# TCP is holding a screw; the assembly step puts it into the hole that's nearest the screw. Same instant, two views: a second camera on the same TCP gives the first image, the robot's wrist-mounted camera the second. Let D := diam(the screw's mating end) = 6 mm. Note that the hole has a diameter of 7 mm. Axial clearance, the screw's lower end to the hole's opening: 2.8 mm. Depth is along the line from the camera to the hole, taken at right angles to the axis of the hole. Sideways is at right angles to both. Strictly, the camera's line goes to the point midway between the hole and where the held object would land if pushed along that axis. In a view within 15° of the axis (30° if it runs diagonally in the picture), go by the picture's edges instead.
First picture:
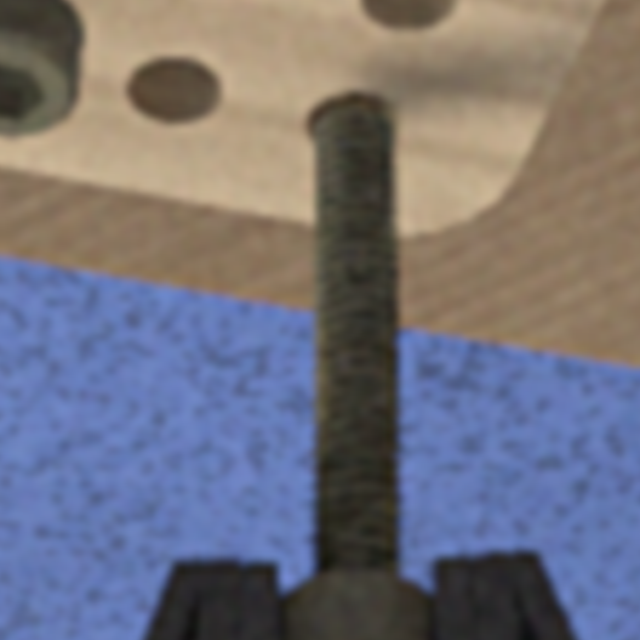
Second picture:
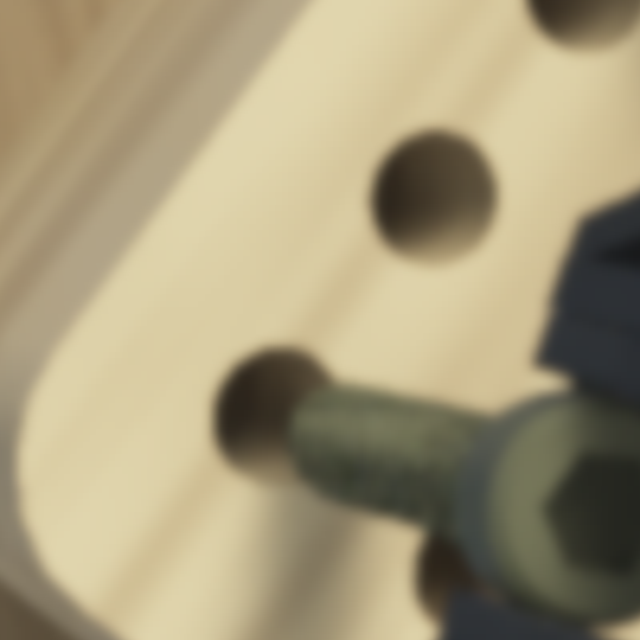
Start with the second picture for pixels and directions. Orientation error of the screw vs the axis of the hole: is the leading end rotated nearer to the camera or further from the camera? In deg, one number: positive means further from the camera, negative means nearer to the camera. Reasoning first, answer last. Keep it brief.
Leading end at [343, 441]
30 mm back along its center line: [513, 488]
If it were straight, that would be at [585, 527]
The difference has a component of 78.4 px nearer to the camera
At about 21.53 px/mm, that's 78.4 / 21.53 = 3.6 mm
Its tail end leans asin(3.6 / 30) = 7° that way, so its leading end points further from the camera
=> +7
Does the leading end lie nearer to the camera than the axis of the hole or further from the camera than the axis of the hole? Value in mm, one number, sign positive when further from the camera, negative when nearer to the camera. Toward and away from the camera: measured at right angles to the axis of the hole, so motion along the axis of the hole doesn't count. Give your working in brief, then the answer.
The second picture: leading end at [343, 441], hole at [278, 416]
The first picture: leading end at [355, 128], hole at [353, 125]
Let g be the gap along the axis, d the offset away from the second picture's camera, and s the offset downward in the second picture
s ≈ 0.1 mm
In the second picture it looks 3.4 mm out along the axis: 0.35 g + 0.94 d = 3.4
In the first picture it looks 0.2 mm out along the axis: 0.71 g - 0.7 d = 0.2
Solving: g = 2.8 mm, d = 2.6 mm
=> +2.6
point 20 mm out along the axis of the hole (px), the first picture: [359, 336]
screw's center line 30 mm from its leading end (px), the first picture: [357, 497]
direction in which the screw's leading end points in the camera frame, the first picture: [0.00, -0.81, 0.59]
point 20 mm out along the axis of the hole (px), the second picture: [424, 467]
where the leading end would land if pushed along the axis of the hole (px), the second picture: [323, 434]
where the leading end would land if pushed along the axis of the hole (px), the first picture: [354, 100]
